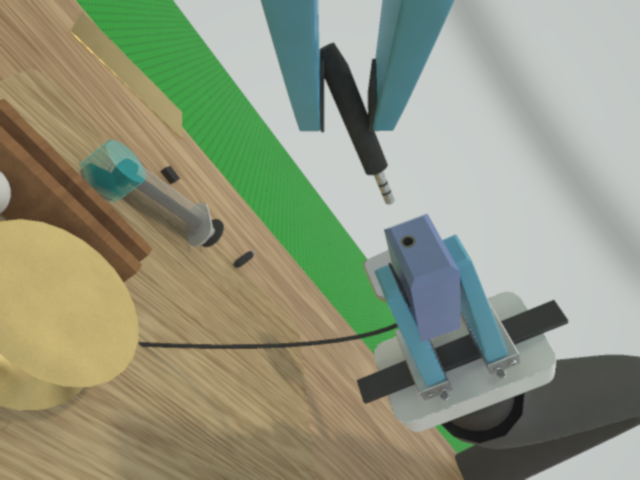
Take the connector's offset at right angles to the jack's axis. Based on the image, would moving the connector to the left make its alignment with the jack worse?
Yes

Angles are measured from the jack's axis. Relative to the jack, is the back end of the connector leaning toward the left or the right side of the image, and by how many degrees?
Toward the left side, 10 degrees

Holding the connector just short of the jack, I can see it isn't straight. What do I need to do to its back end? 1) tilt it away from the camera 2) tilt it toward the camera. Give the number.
2

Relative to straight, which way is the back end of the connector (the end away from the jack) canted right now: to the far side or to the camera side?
Far side
